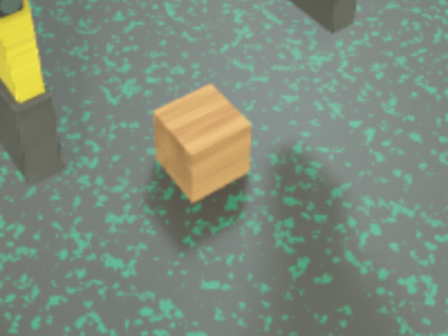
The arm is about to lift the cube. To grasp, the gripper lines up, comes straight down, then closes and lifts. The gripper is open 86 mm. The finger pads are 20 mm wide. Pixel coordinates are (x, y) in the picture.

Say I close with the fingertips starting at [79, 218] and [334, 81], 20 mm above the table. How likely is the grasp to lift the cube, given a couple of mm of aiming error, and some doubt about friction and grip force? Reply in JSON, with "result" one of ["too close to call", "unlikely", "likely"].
{"result": "too close to call"}
